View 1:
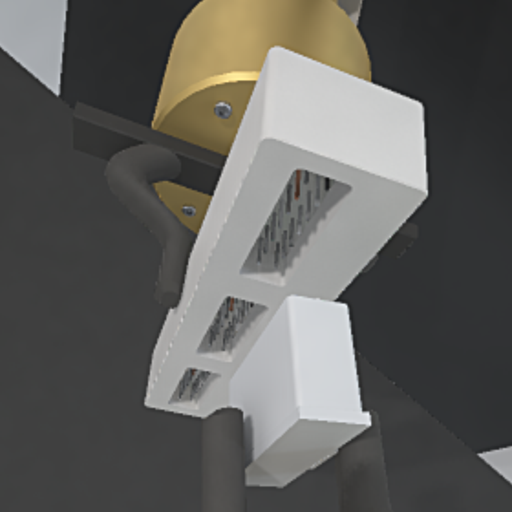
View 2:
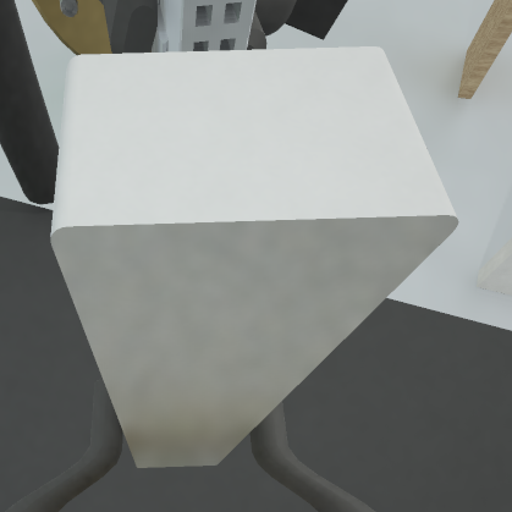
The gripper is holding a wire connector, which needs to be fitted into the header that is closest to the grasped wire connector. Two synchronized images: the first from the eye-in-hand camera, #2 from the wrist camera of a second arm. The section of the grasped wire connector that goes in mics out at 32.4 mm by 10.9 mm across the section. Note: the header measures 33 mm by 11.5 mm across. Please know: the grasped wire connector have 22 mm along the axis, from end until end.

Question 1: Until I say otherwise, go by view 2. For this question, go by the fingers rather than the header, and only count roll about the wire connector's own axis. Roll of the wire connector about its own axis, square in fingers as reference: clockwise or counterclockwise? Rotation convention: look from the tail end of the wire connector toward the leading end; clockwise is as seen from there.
Clockwise

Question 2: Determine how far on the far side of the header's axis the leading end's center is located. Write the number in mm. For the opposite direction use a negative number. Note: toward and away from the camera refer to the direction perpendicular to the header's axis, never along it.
0

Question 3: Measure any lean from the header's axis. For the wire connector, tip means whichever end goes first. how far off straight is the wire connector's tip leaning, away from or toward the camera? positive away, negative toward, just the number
+5°

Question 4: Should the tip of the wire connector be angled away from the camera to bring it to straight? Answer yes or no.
no

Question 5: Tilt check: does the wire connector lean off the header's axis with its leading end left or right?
Right

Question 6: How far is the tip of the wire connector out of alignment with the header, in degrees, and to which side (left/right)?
6 degrees, right

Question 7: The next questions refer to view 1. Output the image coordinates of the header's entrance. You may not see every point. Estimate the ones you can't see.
(289, 236)

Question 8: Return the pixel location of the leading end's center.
(281, 348)

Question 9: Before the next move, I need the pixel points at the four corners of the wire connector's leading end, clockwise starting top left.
(288, 292), (349, 303), (276, 388), (227, 383)

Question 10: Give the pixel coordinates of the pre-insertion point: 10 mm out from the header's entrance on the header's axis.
(286, 276)

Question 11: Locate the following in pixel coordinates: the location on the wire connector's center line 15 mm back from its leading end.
(286, 422)

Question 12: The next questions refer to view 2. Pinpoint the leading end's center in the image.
(206, 105)

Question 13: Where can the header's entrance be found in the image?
(221, 215)

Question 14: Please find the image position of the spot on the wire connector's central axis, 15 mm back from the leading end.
(191, 50)

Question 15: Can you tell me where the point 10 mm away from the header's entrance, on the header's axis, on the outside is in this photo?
(214, 168)

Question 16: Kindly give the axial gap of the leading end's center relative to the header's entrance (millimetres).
26

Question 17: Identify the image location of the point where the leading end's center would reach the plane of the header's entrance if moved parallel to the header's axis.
(220, 217)

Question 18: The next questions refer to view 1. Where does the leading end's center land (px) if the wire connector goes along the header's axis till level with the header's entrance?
(288, 236)

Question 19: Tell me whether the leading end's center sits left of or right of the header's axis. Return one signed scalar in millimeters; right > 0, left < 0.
0
